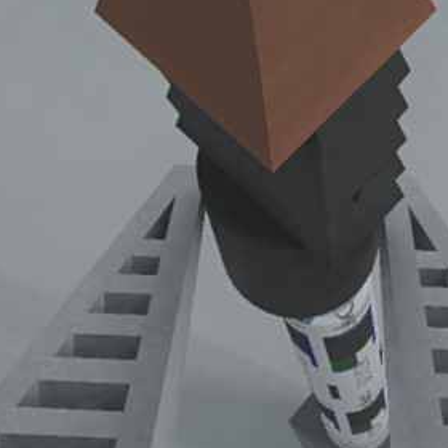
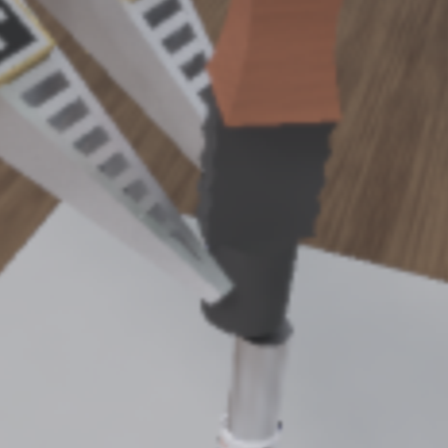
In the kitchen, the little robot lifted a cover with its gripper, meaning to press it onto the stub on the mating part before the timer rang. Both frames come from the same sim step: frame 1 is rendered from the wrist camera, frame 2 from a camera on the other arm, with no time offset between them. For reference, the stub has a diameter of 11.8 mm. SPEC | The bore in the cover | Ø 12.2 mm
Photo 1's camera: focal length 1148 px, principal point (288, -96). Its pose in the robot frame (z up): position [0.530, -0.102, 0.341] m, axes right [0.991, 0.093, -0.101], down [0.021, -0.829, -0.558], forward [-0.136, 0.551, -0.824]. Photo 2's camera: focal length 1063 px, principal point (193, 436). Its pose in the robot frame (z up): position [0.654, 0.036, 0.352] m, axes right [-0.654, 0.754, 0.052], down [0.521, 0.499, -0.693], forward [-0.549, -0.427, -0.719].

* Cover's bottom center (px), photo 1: (299, 238)
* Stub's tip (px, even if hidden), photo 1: (300, 200)
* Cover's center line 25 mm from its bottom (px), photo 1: (284, 143)
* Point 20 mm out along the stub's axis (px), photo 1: (282, 132)
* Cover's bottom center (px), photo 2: (243, 308)
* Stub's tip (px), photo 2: (264, 327)
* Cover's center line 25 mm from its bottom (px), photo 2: (256, 209)
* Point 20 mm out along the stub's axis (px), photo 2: (274, 248)
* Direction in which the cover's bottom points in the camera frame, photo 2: [-0.06, 0.65, 0.76]
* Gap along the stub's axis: 2.5 mm
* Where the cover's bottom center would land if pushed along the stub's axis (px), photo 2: (242, 317)
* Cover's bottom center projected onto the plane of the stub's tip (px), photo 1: (301, 245)

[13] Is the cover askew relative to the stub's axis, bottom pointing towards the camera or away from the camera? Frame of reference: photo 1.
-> Towards

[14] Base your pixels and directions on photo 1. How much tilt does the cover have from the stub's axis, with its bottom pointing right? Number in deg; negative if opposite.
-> -3

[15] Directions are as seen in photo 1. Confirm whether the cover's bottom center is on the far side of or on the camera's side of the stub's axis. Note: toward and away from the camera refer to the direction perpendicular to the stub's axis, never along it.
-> Camera's side

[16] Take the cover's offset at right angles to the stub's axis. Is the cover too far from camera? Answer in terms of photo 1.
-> No

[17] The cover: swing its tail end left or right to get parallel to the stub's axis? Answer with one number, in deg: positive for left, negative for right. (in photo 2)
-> 1
